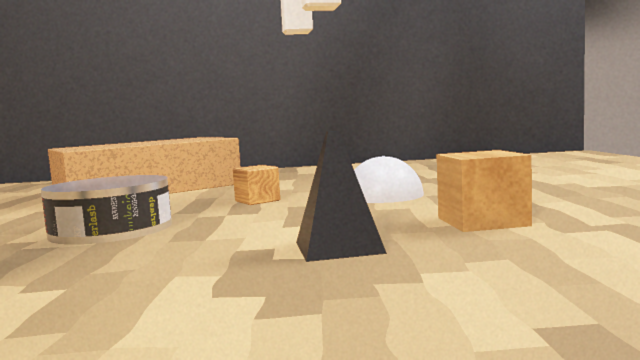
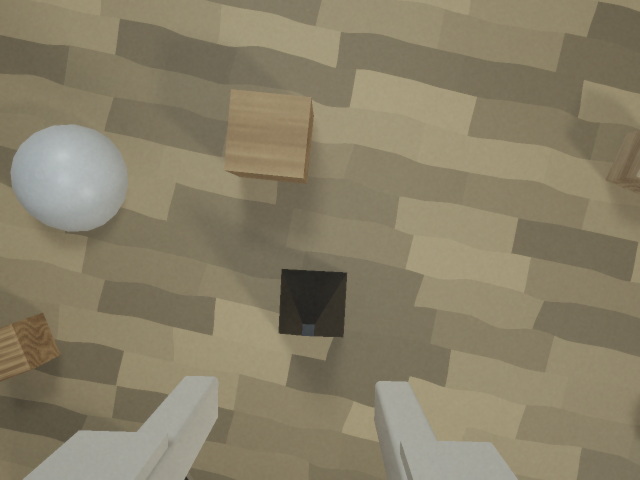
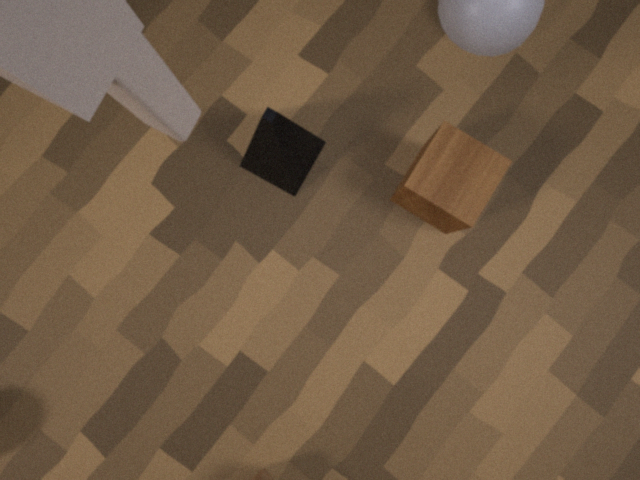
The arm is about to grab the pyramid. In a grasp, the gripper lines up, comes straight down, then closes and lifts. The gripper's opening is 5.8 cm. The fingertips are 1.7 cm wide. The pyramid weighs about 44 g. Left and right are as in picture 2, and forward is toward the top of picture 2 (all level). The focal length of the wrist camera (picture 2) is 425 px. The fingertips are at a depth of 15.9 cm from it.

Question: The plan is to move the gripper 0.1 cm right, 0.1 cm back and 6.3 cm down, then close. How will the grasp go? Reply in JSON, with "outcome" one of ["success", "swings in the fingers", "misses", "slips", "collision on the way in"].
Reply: {"outcome": "slips"}

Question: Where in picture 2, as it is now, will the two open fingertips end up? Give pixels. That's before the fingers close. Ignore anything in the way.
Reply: (250, 347) and (362, 349)

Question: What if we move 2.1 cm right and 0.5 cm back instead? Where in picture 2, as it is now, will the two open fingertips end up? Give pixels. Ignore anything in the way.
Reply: (273, 411) and (429, 415)

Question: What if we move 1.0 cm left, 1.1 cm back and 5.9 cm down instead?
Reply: (228, 369) and (341, 372)

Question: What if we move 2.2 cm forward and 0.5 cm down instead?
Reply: (221, 335) and (373, 339)

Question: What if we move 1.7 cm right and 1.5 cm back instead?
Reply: (264, 436) and (419, 441)

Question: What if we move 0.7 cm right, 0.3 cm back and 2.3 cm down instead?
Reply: (247, 380) and (383, 384)

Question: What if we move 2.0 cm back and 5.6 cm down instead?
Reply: (247, 387) and (361, 391)

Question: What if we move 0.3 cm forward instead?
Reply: (218, 388) and (374, 392)
